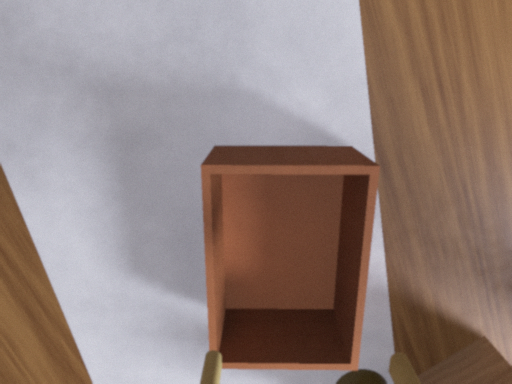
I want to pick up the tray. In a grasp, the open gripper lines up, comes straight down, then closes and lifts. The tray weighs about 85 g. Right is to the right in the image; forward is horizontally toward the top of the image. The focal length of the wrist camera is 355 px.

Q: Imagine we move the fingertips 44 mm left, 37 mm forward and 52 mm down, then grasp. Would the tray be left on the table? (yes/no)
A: no
